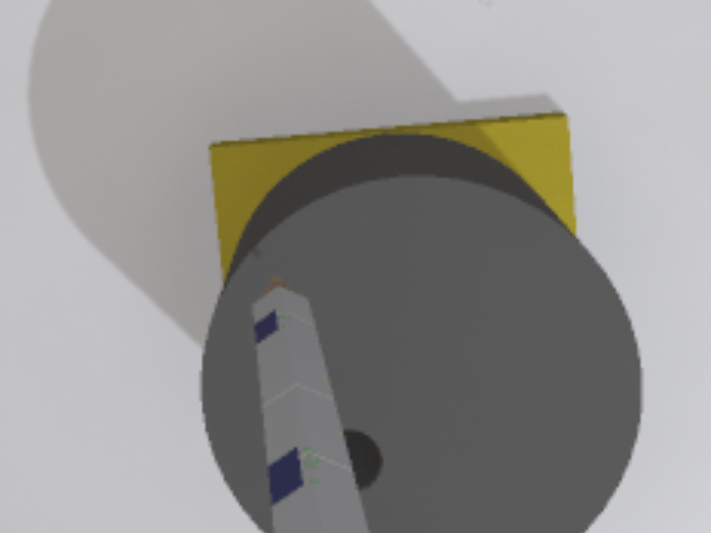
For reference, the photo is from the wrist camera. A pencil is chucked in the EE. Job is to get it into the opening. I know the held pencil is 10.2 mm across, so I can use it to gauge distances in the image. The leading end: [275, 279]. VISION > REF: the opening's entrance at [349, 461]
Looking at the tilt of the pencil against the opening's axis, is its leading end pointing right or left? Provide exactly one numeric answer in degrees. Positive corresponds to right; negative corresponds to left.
-5

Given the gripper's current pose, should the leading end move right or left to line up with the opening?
Right

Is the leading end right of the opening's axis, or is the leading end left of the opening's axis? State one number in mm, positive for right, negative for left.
-14.9

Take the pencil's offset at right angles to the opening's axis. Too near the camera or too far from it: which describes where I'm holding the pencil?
Too near the camera.

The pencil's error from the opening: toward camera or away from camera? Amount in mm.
Toward camera, 34.4 mm.

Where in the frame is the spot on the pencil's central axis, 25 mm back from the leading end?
[282, 322]

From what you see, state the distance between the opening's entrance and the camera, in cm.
22.8 cm

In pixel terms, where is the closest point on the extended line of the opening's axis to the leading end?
[349, 471]

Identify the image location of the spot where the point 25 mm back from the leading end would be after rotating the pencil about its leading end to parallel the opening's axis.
[267, 322]

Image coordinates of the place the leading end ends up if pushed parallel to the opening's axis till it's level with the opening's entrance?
[276, 273]
